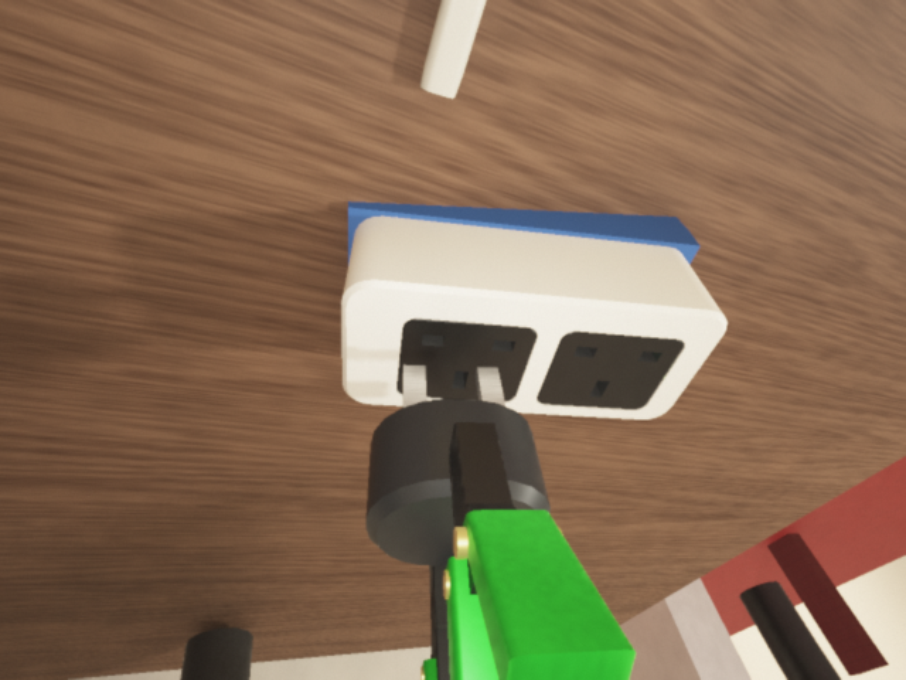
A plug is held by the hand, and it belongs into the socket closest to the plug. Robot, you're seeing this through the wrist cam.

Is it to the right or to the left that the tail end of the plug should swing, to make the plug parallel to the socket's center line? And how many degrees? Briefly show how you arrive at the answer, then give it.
Tip at [447, 391]
10 mm back along its center line: [449, 416]
If it were straight, that would be at [448, 416]
The difference has a component of 1.1 px to the right
At about 3.34 px/mm, that's 1.1 / 3.34 = 0.3 mm
Its tail end leans asin(0.3 / 10) = 2° that way, so its tip points to the left
=> left, 2°
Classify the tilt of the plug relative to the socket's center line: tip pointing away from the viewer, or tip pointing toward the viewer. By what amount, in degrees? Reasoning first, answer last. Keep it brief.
If it were straight, the plug would be seen about 50° from end-on
It's seen about 48° from end-on
Its tail end leans 50 - 48 = 2° toward the viewer, so its tip points away from the viewer
=> away, 2°
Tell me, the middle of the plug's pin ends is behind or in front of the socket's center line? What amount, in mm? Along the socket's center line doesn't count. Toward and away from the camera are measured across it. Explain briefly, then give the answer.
Tip at [447, 391], socket at [463, 364]
Gap along the axis ≈ 7.9 mm
Pushed straight in, it lands at [446, 372]
Its miss has a component of 7.0 px away from the viewer
Scale that way ≈ 2.11 px/mm
Offset = 7.0 / 2.11 = 3.3 mm
=> behind, 3.3 mm
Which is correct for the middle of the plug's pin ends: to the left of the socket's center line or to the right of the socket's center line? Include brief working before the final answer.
Tip at [447, 391], socket at [463, 364]
Gap along the axis ≈ 7.9 mm
Pushed straight in, it lands at [446, 372]
Its miss has a component of 18.2 px to the left
Scale that way ≈ 3.09 px/mm
Offset = 18.2 / 3.09 = 5.9 mm
=> left
